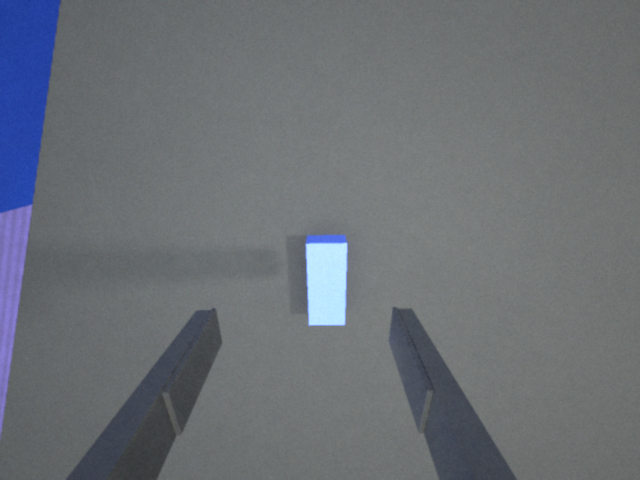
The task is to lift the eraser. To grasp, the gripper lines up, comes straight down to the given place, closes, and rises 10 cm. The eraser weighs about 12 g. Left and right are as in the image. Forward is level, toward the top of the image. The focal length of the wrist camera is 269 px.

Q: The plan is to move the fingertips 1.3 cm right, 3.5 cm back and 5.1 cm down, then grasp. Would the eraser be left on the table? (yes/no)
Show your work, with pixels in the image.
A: Open fingertips: (276, 314) and (385, 313)
Their height above the table: 0.6 cm
Way in: clear.
The fingers overlap it by 0.6 cm from their tips.
Width at the pads: 2.2 cm
Once gripped, the pads press on it head-on.
Weight: about 12 g
Center of mass: (326, 281), 2.3 cm horizontally from the middle of where it's gripped
The pads can hold that.
Answer: no

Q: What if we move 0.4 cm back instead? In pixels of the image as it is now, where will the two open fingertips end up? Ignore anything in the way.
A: (221, 333) and (389, 332)

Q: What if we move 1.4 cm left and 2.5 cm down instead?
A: (207, 291) and (349, 290)

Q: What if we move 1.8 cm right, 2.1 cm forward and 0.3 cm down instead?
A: (260, 277) and (439, 275)

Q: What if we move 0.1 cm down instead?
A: (220, 323) and (389, 321)
